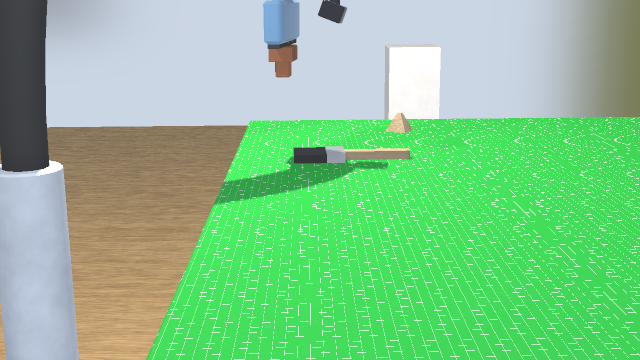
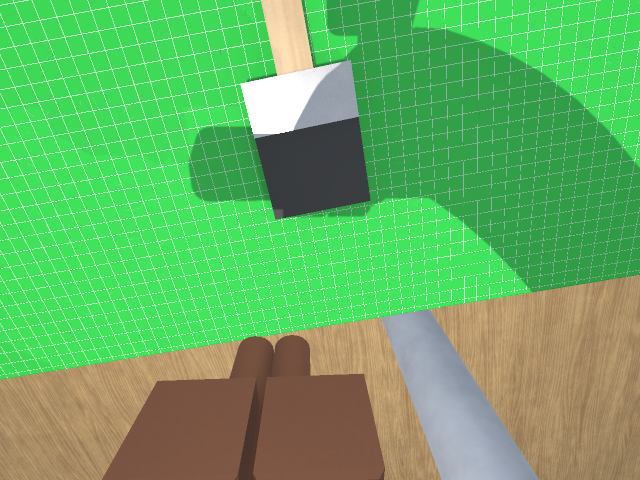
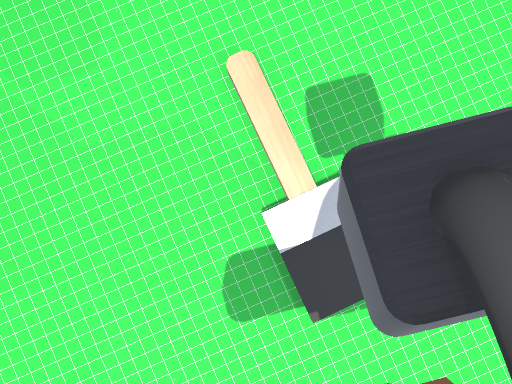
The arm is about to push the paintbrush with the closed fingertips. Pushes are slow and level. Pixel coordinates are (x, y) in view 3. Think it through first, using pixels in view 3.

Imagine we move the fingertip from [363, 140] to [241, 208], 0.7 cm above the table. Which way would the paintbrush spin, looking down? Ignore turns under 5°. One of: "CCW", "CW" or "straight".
Center of mass: [307, 204]
Looking along the push, its line passes 1.7 cm right of the center of mass.
Pushing on the right turns it counterclockwise.
Answer: CCW
